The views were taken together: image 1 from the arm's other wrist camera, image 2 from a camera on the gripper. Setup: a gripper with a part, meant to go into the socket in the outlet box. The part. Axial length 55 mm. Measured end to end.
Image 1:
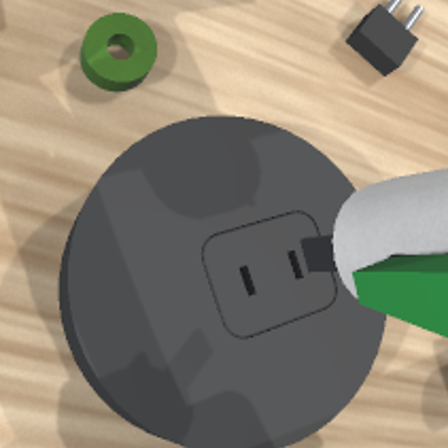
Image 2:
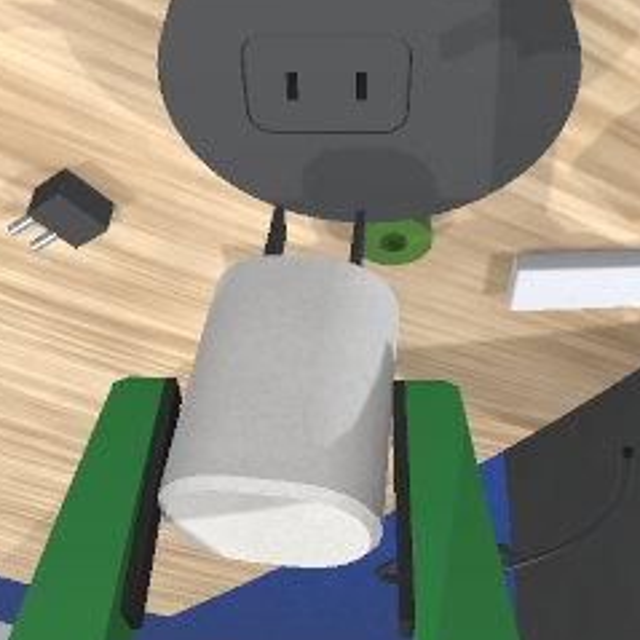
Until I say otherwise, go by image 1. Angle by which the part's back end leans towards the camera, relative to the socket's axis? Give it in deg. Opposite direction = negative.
-4

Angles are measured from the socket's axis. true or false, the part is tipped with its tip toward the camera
true

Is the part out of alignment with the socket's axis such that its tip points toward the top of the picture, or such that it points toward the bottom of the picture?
up

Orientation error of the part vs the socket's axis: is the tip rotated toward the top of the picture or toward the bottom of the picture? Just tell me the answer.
up

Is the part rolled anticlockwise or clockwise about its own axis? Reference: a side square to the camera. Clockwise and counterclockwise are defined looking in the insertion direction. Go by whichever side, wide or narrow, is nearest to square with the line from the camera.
anticlockwise

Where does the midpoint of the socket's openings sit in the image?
(271, 272)

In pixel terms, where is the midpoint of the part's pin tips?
(332, 245)

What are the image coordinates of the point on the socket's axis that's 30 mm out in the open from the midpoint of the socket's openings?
(332, 250)

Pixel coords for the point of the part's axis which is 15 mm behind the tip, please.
(382, 241)

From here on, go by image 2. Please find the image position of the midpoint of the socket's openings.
(326, 86)

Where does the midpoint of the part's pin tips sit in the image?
(321, 221)

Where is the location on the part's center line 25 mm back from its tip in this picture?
(299, 342)

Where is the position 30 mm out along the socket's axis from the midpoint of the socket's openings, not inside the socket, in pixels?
(320, 213)

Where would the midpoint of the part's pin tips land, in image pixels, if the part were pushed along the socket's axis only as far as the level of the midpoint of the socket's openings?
(327, 90)

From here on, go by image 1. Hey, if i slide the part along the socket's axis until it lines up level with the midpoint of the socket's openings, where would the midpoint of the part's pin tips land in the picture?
(270, 268)
